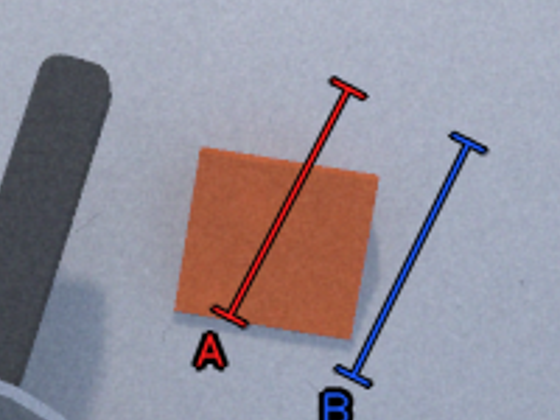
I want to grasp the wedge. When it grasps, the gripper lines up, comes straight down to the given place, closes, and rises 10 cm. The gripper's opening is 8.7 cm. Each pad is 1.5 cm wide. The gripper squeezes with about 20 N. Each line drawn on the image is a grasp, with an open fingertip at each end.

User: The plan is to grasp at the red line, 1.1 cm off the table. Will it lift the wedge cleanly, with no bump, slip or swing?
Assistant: No
